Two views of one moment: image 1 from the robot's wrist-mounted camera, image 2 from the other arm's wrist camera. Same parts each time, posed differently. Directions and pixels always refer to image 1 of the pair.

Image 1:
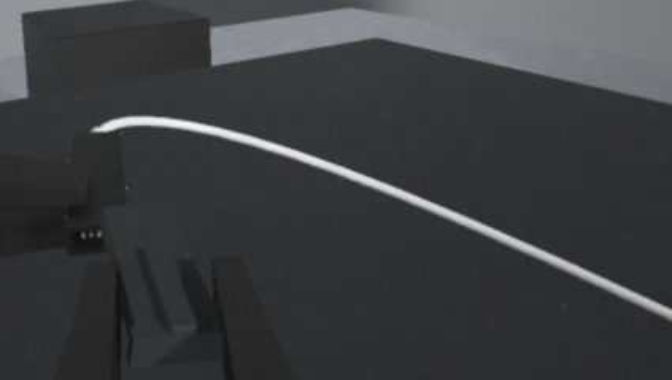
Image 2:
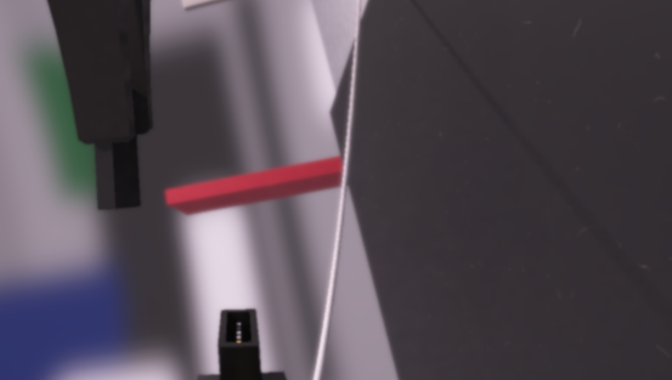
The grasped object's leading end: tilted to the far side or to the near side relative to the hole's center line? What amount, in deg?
Far side, 1 deg
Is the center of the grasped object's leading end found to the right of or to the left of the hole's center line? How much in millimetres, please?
Right, 8.0 mm
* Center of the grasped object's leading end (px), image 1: [134, 214]
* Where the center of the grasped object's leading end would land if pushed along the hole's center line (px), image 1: [126, 144]

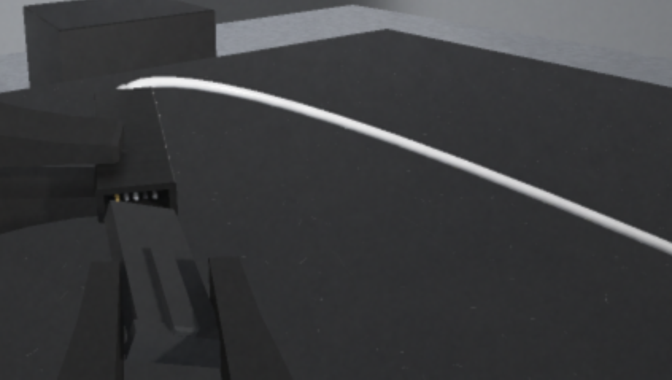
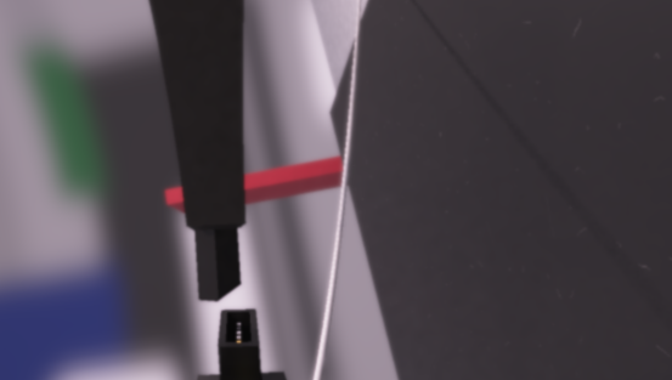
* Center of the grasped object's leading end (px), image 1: [139, 213]
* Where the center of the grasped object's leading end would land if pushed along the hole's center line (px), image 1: [135, 189]

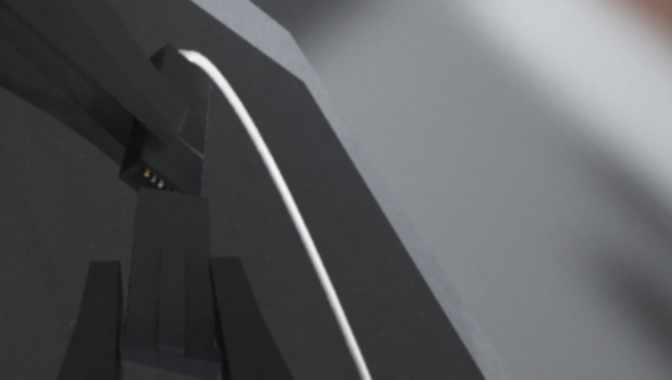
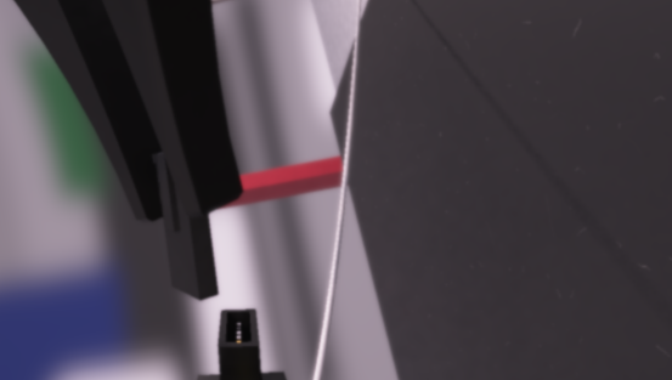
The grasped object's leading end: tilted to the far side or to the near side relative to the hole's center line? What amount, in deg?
Far side, 1 deg
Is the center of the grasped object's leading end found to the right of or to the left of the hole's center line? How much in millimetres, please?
Right, 2.8 mm
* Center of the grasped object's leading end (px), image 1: [172, 199]
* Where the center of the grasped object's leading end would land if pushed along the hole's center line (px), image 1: [177, 164]

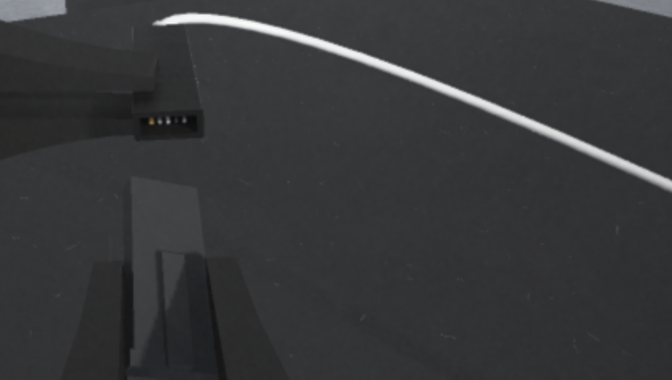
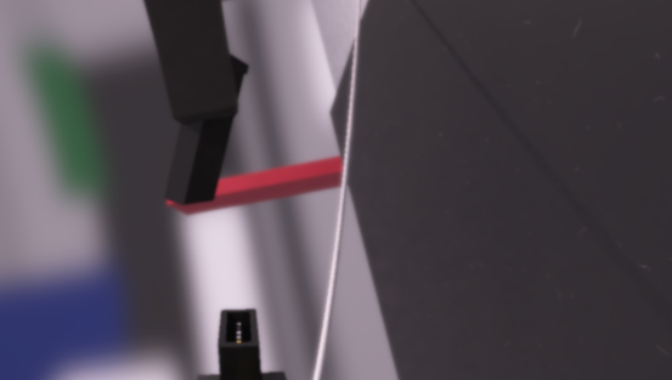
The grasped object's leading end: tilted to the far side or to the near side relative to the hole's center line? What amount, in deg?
Near side, 17 deg
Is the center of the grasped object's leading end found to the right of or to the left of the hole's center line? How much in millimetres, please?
Left, 2.9 mm
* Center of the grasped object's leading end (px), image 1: [159, 186]
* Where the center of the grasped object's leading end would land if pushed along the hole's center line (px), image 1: [153, 98]
